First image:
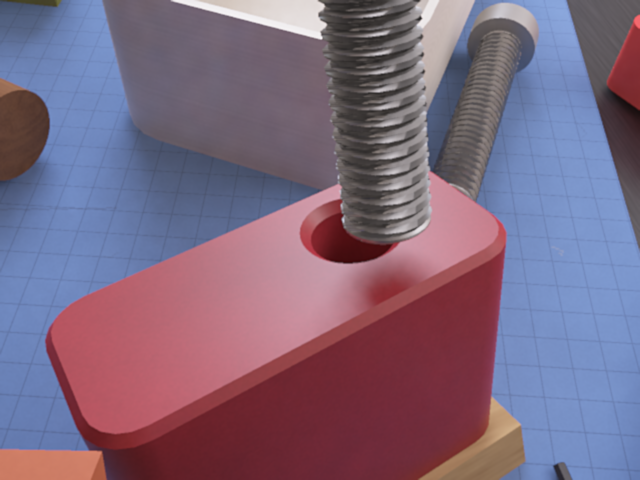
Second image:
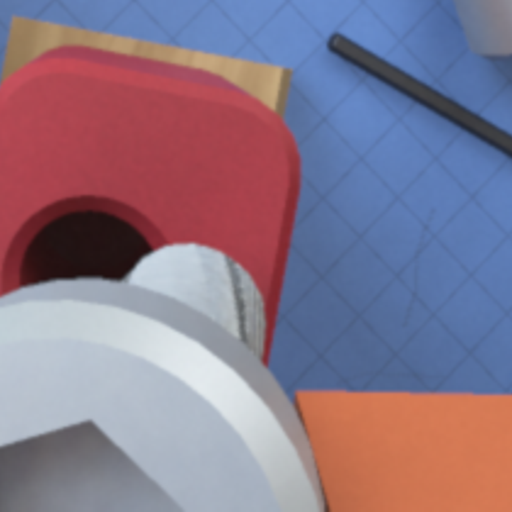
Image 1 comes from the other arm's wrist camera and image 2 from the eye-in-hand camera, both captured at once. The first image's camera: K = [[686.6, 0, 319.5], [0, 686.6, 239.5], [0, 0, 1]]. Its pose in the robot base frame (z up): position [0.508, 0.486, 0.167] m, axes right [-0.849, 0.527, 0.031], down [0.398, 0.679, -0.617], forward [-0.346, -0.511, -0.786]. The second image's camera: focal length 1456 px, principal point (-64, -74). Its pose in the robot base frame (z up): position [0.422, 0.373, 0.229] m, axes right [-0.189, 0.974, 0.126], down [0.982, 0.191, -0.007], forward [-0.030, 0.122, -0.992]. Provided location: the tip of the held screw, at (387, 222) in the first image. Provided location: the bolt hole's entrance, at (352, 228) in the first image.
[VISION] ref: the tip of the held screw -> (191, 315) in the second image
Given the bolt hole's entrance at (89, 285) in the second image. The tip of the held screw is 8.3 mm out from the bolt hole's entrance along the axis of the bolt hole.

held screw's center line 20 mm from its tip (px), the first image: (378, 116)
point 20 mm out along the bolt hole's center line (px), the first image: (344, 141)
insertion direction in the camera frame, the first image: [0.10, 0.77, 0.64]
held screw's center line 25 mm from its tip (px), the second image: (174, 350)
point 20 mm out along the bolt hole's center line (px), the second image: (87, 322)
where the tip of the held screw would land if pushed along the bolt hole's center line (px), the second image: (187, 300)
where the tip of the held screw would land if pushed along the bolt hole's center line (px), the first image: (388, 257)
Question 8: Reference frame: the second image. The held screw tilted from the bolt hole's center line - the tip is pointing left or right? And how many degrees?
7° right
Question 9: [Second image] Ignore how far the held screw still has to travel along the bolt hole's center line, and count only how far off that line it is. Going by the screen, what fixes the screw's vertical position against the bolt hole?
Bring it higher
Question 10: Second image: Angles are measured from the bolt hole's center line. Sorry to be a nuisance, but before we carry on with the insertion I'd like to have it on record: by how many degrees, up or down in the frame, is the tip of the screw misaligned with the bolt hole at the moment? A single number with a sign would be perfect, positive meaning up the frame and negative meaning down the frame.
-4°
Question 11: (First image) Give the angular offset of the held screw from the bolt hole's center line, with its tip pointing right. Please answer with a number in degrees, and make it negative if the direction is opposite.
+1
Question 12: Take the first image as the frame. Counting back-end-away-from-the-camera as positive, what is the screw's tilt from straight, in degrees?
8 degrees
